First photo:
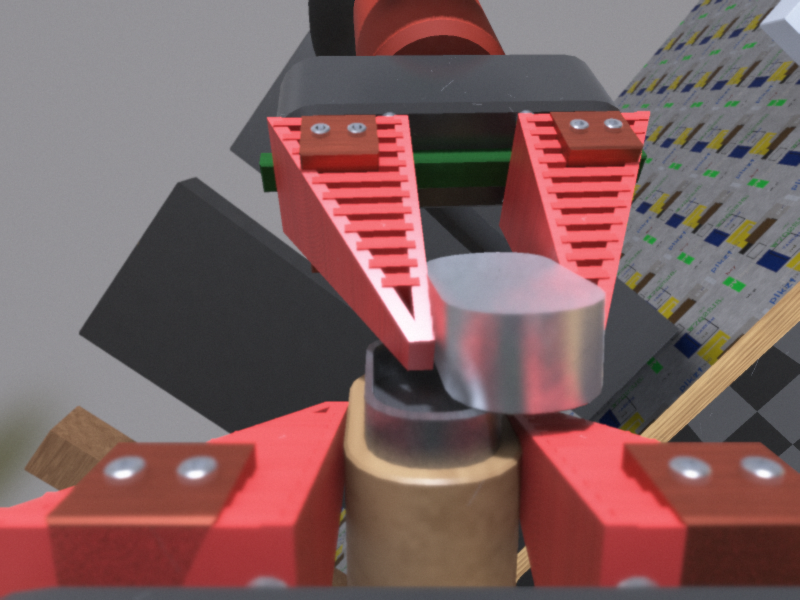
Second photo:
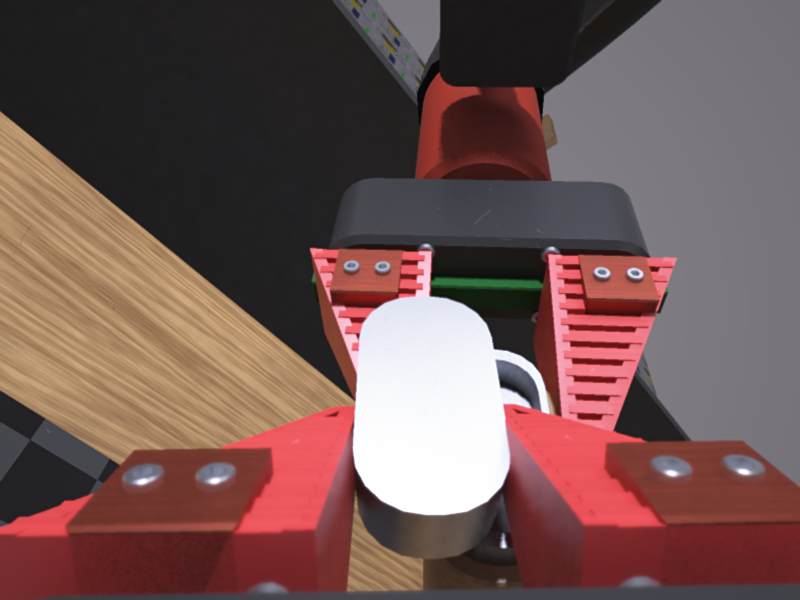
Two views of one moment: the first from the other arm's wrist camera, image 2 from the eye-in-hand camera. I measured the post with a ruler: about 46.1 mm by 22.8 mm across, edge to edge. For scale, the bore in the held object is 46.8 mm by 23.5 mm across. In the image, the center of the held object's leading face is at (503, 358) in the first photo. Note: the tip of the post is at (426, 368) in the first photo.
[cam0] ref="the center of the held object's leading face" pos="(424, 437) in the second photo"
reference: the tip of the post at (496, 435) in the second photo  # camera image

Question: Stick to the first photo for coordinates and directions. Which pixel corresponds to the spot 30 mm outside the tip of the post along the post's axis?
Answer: (428, 205)
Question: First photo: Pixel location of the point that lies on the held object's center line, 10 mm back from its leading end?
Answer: (502, 307)
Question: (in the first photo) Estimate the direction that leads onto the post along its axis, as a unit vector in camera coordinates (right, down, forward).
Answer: [0.00, 0.97, 0.23]
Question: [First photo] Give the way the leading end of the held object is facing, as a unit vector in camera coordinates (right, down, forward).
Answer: [0.05, 0.96, 0.27]
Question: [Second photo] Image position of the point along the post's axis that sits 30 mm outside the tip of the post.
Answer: (510, 335)
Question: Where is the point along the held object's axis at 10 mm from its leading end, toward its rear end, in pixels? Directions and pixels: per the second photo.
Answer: (426, 407)
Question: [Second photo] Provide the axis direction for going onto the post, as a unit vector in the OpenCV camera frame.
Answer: [0.03, 0.70, 0.71]
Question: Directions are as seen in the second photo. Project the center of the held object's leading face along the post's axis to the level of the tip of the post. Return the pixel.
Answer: (424, 441)
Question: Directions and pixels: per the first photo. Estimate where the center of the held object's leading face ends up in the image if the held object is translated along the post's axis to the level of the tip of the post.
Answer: (502, 365)
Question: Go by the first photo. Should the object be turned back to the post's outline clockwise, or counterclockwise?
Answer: clockwise
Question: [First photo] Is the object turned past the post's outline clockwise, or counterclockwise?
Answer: counterclockwise
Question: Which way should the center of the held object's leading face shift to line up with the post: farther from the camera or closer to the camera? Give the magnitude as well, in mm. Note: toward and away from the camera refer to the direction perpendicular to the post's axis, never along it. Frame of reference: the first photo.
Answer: 3.8 mm closer
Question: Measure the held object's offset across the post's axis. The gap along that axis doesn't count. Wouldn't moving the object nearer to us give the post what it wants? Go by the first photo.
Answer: Yes
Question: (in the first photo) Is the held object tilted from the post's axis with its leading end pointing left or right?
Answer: Right
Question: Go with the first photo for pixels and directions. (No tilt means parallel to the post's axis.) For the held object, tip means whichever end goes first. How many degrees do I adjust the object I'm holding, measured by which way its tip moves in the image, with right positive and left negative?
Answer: -3°
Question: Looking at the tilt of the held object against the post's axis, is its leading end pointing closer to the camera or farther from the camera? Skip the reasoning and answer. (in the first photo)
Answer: Farther
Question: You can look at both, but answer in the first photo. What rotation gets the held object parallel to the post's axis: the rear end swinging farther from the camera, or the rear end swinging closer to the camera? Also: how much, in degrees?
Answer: 2° farther
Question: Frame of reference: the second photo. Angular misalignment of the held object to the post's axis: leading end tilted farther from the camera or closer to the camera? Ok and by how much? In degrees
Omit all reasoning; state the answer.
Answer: 2° closer
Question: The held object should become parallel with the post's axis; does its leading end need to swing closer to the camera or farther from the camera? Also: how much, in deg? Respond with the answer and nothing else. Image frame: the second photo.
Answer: 2° farther
